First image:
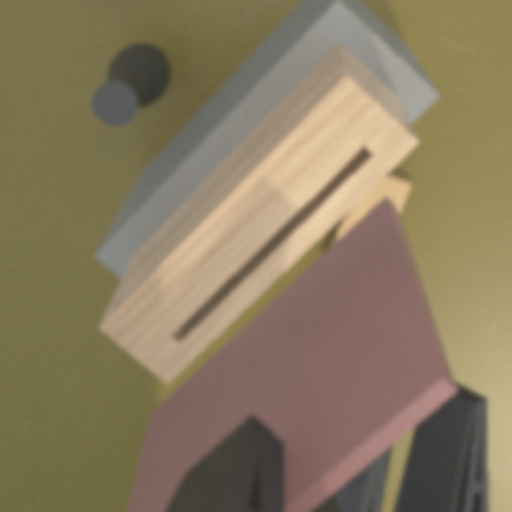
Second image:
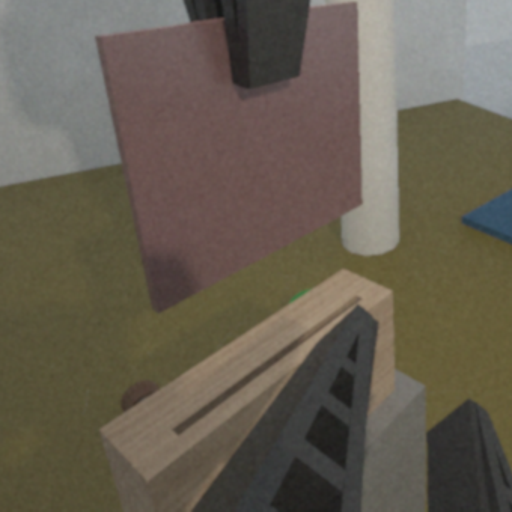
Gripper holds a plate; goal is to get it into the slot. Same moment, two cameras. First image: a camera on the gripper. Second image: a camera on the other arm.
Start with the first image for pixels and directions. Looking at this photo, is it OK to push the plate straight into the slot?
No. Move the plate 1.0 mm to the left and 1.4 mm further from the camera. Then slide it straight in.
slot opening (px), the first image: (268, 249)
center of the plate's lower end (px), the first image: (267, 312)
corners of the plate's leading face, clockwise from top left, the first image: (152, 410), (384, 196), (394, 205), (161, 418)
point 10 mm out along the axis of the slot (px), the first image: (266, 267)
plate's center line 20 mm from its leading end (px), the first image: (265, 370)
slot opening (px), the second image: (281, 354)
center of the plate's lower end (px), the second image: (274, 249)
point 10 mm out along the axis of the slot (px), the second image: (278, 325)
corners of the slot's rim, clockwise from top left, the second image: (171, 429), (356, 295), (363, 298), (178, 436)
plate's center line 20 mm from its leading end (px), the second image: (267, 179)
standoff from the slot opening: 33.4 mm
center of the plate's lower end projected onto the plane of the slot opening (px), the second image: (286, 350)
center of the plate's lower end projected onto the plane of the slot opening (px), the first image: (273, 243)
